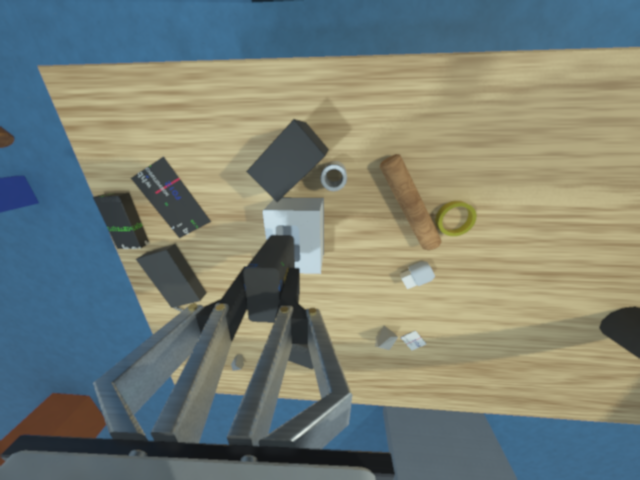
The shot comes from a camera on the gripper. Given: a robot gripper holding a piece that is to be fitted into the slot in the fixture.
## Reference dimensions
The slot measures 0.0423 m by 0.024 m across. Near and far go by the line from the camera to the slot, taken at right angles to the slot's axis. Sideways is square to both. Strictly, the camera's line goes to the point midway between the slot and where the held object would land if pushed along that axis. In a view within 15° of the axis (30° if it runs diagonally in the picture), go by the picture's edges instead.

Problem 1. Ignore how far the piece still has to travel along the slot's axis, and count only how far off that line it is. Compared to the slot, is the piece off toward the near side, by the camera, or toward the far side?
Toward the near side, 6.2 mm.
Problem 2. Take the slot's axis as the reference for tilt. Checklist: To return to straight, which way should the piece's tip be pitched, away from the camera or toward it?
The tip should be pitched 6° toward the camera.
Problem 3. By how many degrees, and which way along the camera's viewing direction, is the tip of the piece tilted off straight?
6° away from the camera
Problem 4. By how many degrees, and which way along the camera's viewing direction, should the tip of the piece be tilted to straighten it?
6° toward the camera
